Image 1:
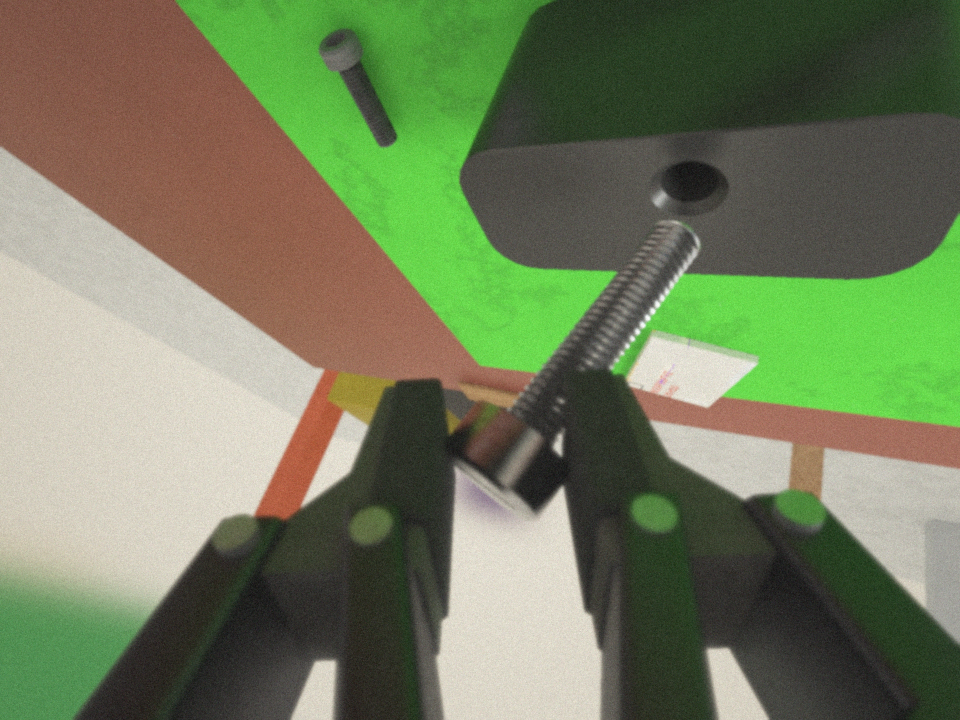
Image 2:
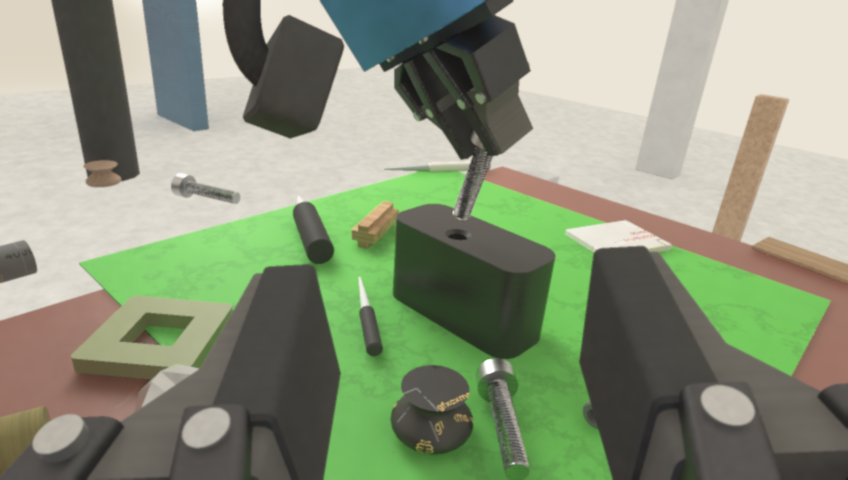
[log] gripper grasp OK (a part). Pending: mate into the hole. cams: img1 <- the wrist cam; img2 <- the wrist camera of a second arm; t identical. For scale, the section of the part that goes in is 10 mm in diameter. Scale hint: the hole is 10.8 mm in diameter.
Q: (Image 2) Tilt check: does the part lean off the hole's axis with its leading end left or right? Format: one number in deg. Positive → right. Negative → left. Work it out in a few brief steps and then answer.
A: Leading end at (461, 214)
30 mm back along its center line: (477, 171)
If it were straight, that would be at (466, 161)
The difference has a component of 11.3 px right
At about 1.96 px/mm, that's 11.3 / 1.96 = 5.8 mm
Its rear end leans asin(5.8 / 30) = 11° that way, so its leading end points left
Answer: -11
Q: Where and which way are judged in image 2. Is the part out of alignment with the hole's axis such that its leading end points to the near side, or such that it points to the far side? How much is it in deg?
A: far side, 17°
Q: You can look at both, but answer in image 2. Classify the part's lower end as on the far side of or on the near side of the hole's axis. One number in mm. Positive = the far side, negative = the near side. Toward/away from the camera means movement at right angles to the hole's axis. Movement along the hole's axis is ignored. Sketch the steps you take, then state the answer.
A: Image 2: leading end at (461, 214), hole at (457, 234)
Image 1: leading end at (676, 238), hole at (687, 190)
Let g be the gap along the axis, d the offset away from image 2's camera, and s the offset to the right in image 2
s ≈ 0.6 mm
In image 2 it looks 10.7 mm out along the axis: 0.91 g + 0.41 d = 10.7
In image 1 it looks -0.1 mm across the axis (right is positive): 0.76 d - 0.65 s = -0.1
Solving: g = 11.6 mm, d = 0.4 mm
Answer: 0.4
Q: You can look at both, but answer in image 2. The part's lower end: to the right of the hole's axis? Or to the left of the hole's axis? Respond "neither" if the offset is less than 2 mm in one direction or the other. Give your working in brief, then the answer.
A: Leading end at (461, 214), hole at (457, 234)
Gap along the axis ≈ 11.6 mm
Pushed straight in, it lands at (459, 234)
Its miss has a component of 1.1 px right
Scale that way ≈ 1.82 px/mm
Offset = 1.1 / 1.82 = 0.6 mm
Answer: neither
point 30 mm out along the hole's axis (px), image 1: (659, 319)
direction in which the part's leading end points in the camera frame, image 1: [0.62, -0.73, 0.28]
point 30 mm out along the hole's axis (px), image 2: (463, 182)
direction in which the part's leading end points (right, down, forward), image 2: [-0.23, 0.70, 0.67]
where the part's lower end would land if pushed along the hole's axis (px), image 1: (686, 192)
